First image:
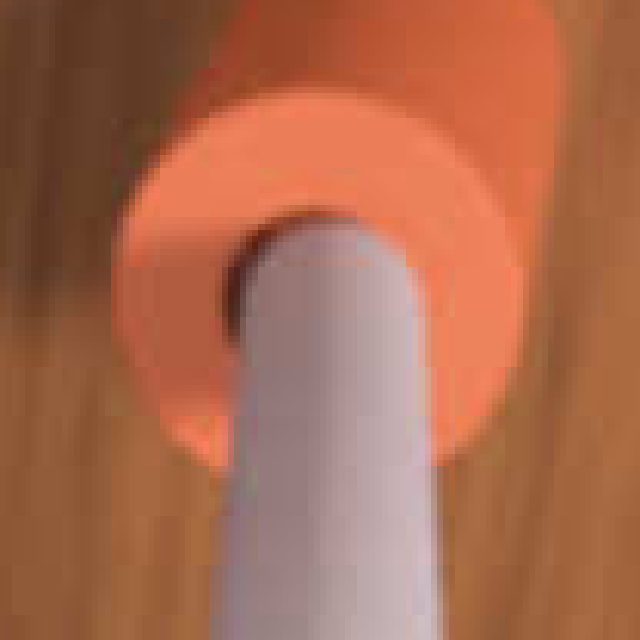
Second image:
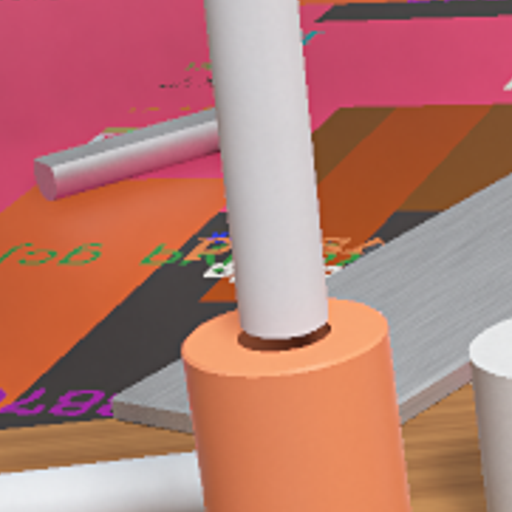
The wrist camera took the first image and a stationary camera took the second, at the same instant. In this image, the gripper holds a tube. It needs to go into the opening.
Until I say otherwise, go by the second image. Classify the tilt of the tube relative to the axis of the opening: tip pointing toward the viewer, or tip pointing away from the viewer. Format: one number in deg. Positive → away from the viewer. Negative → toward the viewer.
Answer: +5
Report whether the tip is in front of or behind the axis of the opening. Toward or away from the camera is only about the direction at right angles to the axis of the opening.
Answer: in front
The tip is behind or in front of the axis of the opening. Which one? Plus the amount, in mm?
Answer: 1 mm in front
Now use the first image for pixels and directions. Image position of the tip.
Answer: (332, 313)
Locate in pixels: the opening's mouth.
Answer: (314, 304)
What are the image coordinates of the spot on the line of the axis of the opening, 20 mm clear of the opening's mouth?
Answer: (276, 416)
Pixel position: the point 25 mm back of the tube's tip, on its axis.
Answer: (329, 448)
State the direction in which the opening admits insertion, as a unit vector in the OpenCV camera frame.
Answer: [0.09, -0.48, 0.87]
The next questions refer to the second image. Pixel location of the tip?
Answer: (284, 318)
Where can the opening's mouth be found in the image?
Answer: (284, 334)
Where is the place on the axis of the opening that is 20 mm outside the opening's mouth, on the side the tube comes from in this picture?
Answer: (260, 164)
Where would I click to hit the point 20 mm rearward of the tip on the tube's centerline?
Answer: (266, 152)
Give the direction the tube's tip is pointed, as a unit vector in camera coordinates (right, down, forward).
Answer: [0.12, 0.91, 0.40]
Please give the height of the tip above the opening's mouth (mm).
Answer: 2
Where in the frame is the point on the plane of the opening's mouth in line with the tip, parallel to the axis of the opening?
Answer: (286, 337)
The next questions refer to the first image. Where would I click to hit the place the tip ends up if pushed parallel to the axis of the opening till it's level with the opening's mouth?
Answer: (336, 301)
